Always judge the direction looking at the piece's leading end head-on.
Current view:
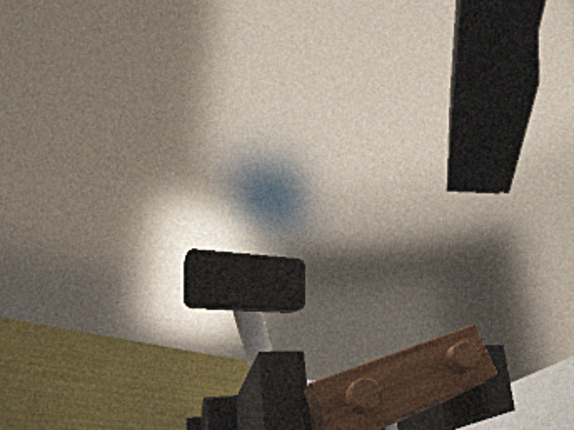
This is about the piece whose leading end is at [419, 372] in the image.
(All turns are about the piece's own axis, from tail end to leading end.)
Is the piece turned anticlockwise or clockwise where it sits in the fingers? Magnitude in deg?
Anticlockwise, 16°
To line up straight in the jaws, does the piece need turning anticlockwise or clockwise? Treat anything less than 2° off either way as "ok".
Clockwise
